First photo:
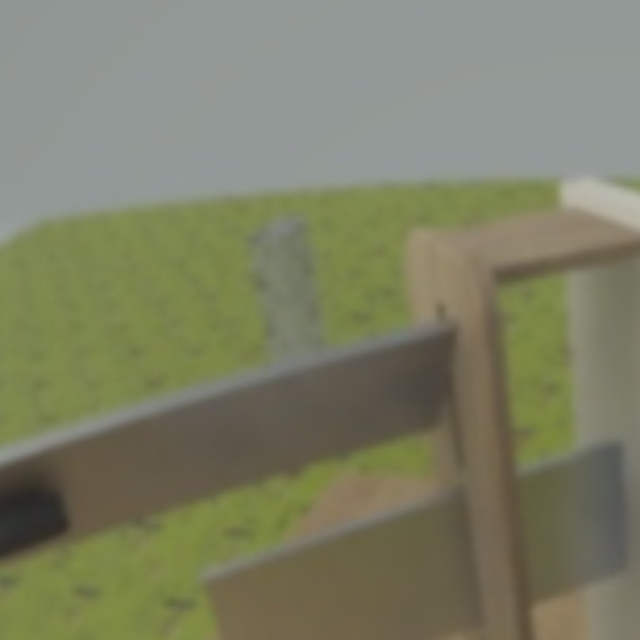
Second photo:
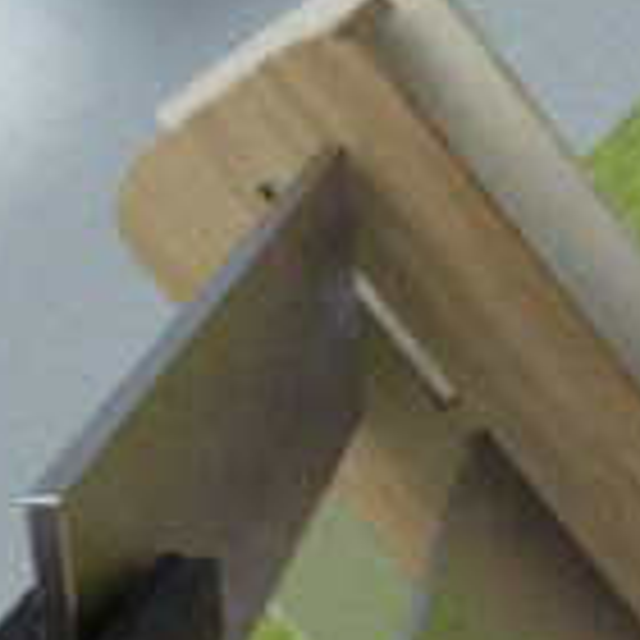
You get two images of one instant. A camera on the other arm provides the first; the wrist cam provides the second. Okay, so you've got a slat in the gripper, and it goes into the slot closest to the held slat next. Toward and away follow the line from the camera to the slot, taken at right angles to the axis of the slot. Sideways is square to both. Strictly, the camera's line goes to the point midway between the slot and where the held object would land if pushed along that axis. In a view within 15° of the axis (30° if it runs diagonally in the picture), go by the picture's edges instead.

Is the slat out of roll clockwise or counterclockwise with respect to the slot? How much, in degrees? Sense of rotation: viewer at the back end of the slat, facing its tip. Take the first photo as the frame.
Clockwise, 35°
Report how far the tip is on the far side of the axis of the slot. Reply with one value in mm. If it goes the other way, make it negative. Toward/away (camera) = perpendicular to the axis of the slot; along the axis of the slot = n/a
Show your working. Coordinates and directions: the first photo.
The first photo: tip at [445, 376], slot at [450, 388]
The second photo: tip at [345, 280], slot at [361, 295]
Let g be the gap along the axis, d the offset away from the first photo's camera, and s the offset downward in the first photo
s ≈ -2.1 mm
In the first photo it looks 0.3 mm out along the axis: 0.95 g + 0.3 d = 0.3
In the second photo it looks -0.5 mm out along the axis: 0.39 g + 0.92 d - 0.02 s = -0.5
Solving: g = 0.6 mm, d = -0.8 mm
Answer: -0.8
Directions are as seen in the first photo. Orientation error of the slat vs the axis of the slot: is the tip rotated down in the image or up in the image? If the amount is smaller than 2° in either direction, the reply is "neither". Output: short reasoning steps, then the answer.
Tip at [445, 376]
50 mm back along its center line: [137, 467]
If it were straight, that would be at [138, 469]
The difference has a component of 2.0 px up in the image
At about 6.79 px/mm, that's 2.0 / 6.79 = 0.3 mm
Its back end leans asin(0.3 / 50) = 0° that way
Answer: neither
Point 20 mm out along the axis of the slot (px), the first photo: [332, 423]
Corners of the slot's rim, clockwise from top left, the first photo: [437, 299], [443, 304], [464, 471], [458, 464]
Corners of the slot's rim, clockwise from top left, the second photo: [256, 188], [278, 173], [462, 398], [440, 413]
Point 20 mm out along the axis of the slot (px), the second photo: [316, 371]
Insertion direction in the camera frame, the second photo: [-0.01, -0.31, 0.95]
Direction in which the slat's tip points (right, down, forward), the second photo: [0.00, -0.31, 0.95]
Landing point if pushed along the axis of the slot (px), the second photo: [346, 279]
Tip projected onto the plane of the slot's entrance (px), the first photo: [449, 375]
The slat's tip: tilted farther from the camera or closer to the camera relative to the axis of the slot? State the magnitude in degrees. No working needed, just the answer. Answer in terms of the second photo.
Closer, 1°
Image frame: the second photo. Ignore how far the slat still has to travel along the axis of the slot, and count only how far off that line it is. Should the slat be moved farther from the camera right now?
Yes
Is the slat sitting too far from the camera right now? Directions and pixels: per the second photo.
No
